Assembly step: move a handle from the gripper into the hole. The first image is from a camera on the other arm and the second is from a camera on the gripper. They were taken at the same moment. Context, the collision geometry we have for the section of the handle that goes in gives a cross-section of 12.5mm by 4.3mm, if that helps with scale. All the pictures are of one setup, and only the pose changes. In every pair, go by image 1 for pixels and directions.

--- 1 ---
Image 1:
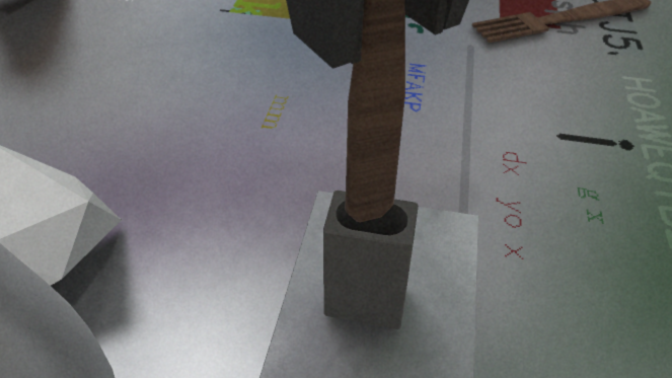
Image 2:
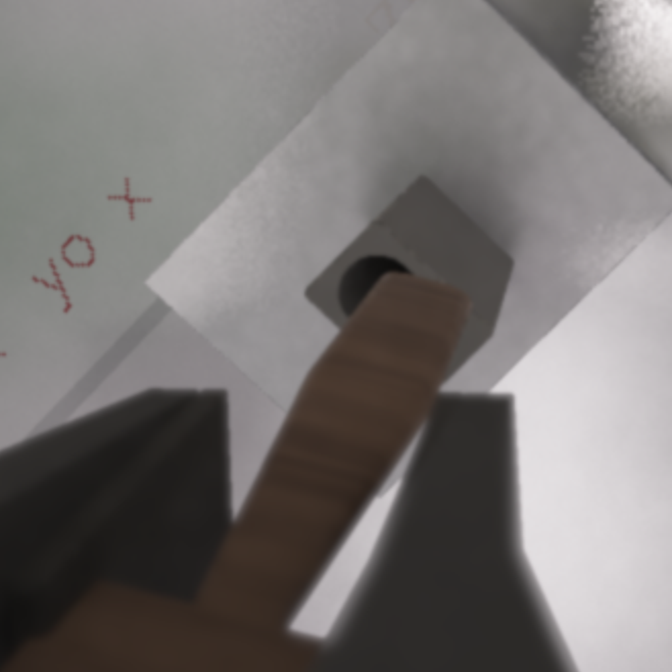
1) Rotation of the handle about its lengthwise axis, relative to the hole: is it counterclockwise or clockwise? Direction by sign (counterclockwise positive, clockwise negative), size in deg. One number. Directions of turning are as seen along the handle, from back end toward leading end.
29
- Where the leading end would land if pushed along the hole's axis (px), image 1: (367, 242)

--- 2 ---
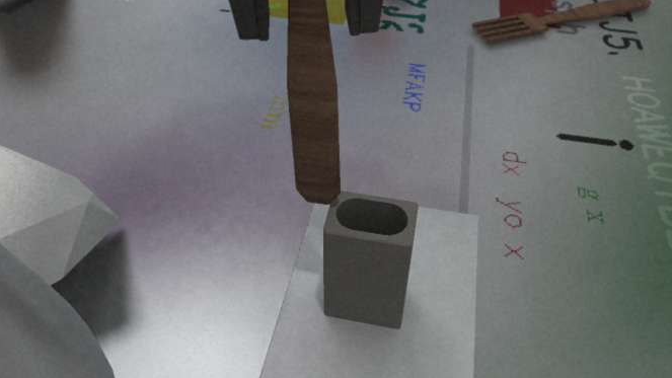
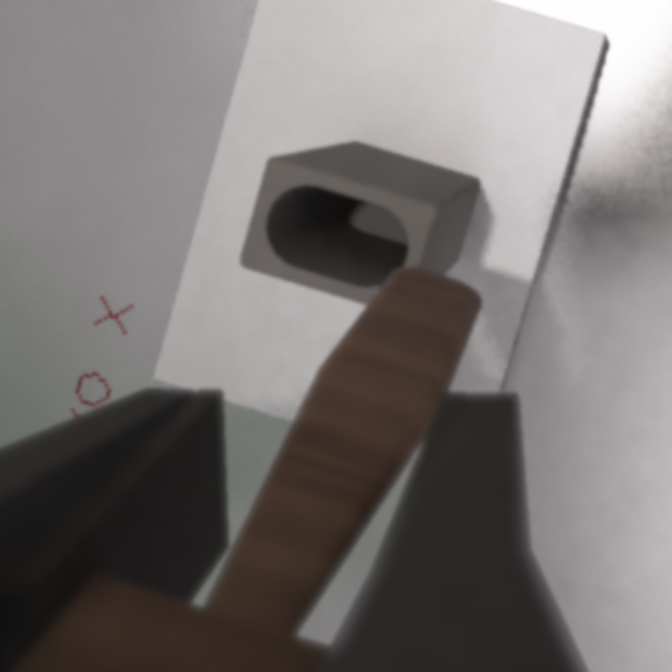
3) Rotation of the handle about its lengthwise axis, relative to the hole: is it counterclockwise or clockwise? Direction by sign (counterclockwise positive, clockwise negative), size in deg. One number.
-2
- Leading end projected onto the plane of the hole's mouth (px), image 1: (318, 202)

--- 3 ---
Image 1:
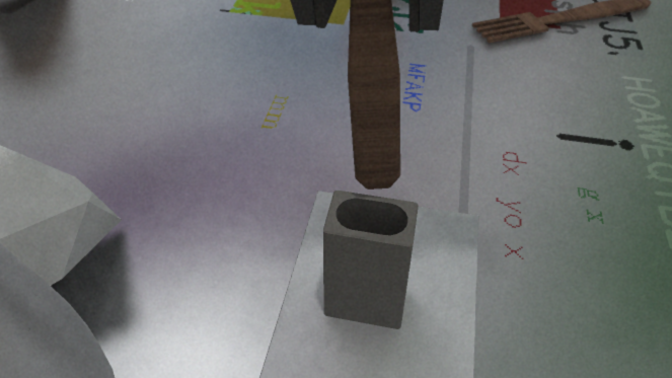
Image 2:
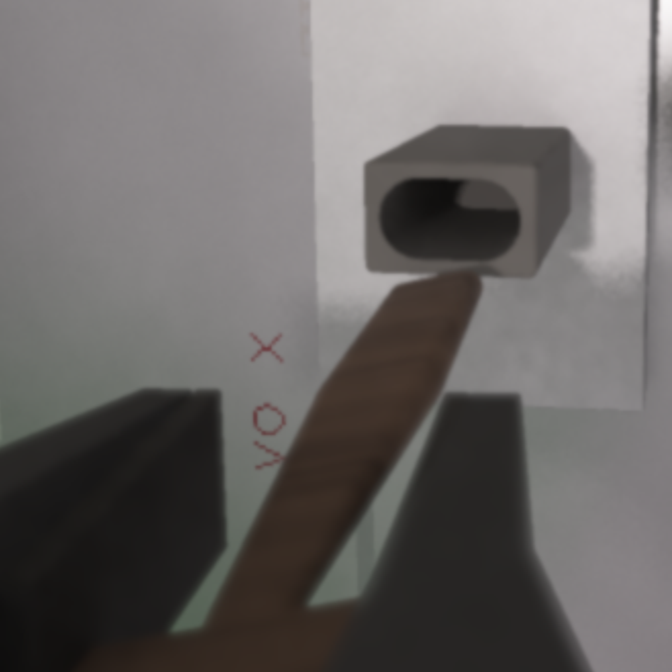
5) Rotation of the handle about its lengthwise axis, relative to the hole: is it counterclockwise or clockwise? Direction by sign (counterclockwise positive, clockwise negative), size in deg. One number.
12
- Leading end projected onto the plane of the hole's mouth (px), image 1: (377, 195)

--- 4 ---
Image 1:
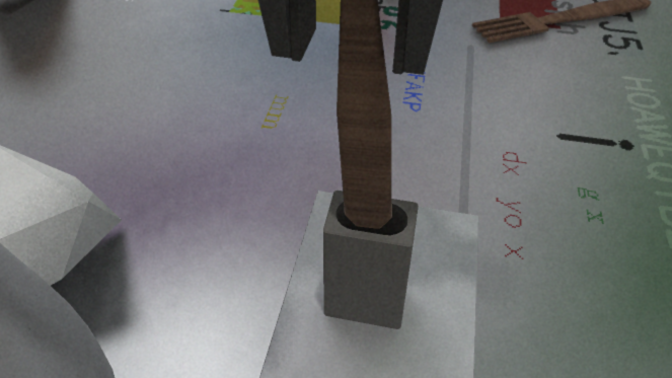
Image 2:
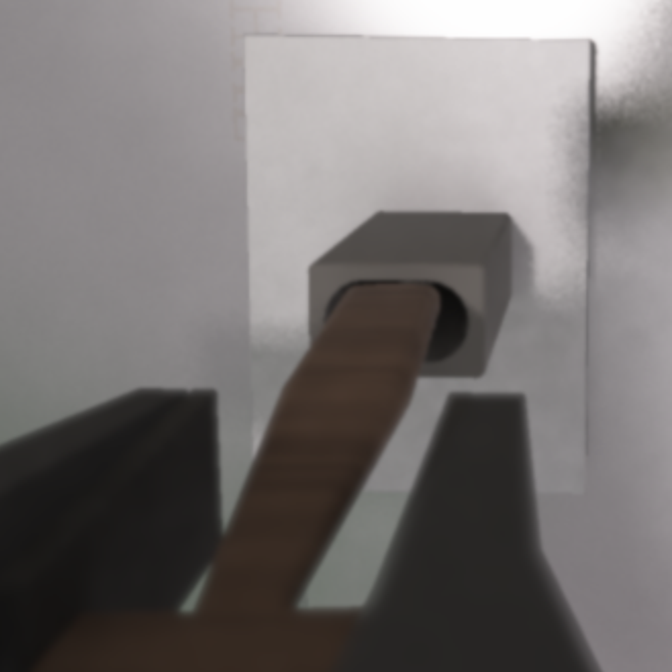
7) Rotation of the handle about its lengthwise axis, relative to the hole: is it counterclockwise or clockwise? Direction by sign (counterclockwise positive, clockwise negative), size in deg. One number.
0
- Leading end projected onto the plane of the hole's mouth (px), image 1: (368, 228)

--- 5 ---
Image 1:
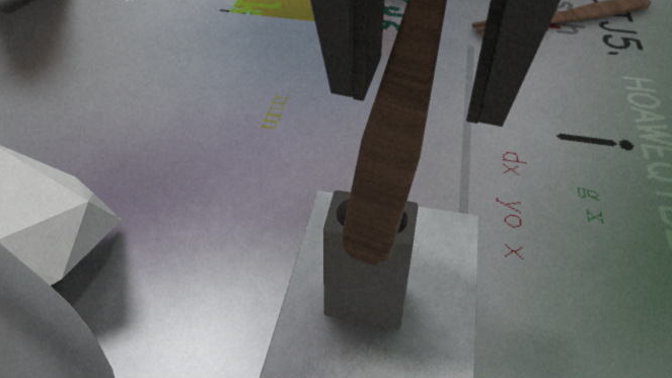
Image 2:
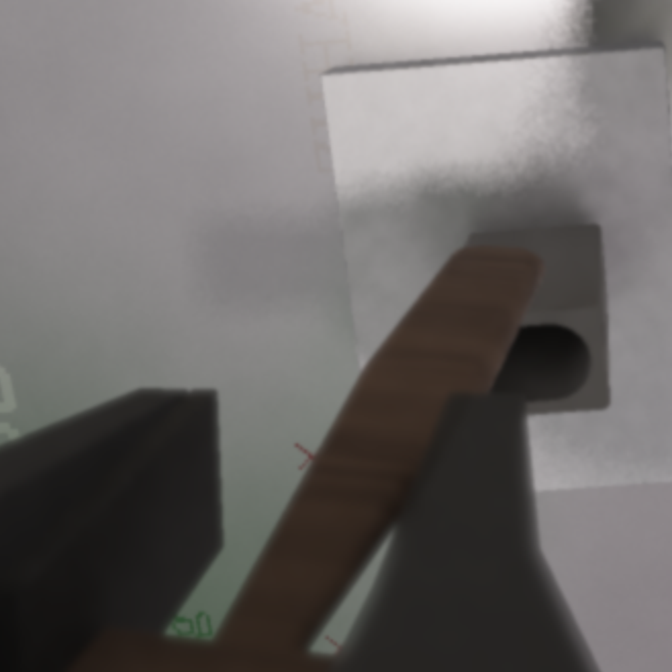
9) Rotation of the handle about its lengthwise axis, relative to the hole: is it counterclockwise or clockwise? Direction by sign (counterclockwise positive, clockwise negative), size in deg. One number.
-7
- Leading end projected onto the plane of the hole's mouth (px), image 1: (362, 268)

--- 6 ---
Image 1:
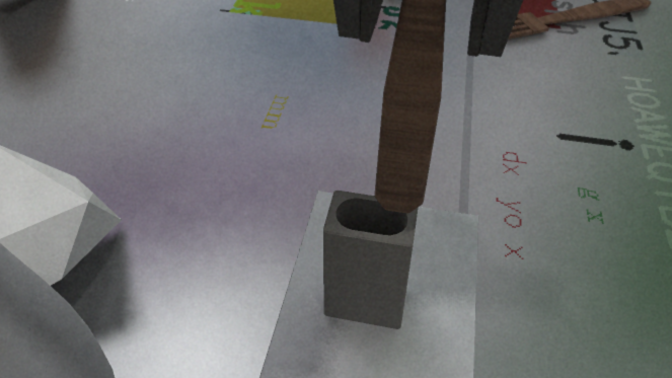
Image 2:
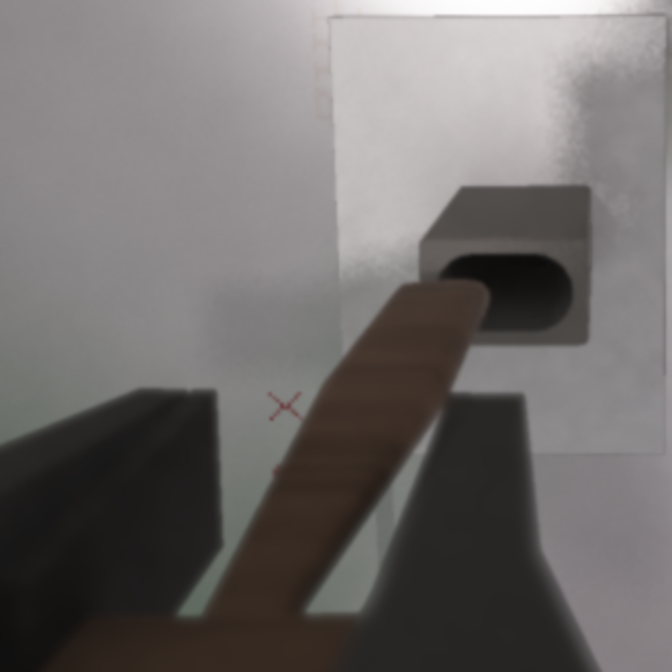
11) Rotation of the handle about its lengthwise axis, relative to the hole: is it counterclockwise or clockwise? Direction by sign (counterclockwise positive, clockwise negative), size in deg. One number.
2
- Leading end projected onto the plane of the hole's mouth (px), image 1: (395, 228)
